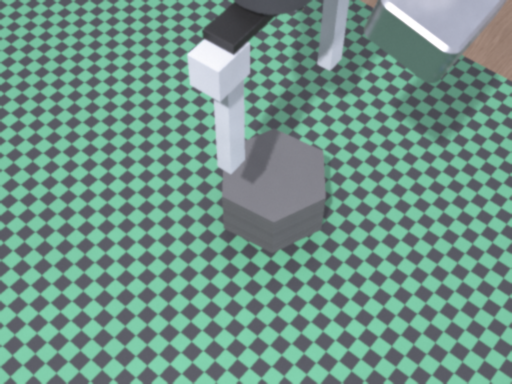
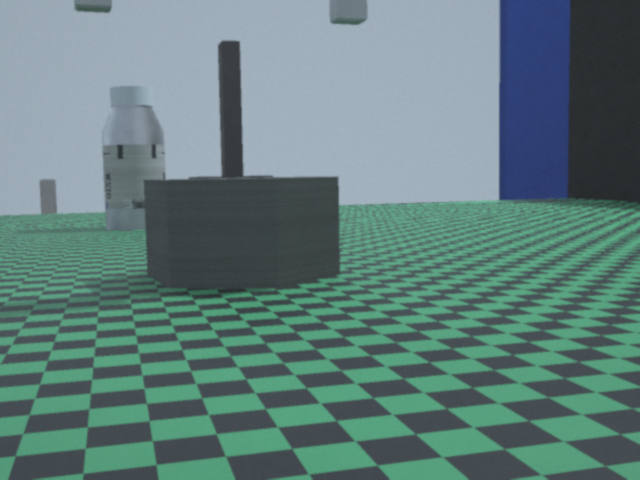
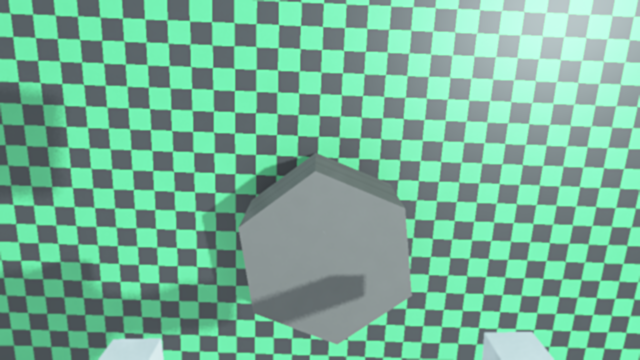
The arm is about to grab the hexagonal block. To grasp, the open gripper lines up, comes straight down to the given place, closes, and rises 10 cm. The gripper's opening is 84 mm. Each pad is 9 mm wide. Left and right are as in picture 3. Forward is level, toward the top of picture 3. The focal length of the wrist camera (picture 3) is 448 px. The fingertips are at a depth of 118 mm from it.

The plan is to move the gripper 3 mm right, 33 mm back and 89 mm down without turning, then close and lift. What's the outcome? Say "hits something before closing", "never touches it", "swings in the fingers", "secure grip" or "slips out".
slips out

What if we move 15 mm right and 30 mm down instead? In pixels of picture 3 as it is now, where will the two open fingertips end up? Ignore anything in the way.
(238, 293) and (493, 289)

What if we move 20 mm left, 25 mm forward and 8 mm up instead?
(58, 280) and (420, 274)

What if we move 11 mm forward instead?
(160, 314) and (485, 308)
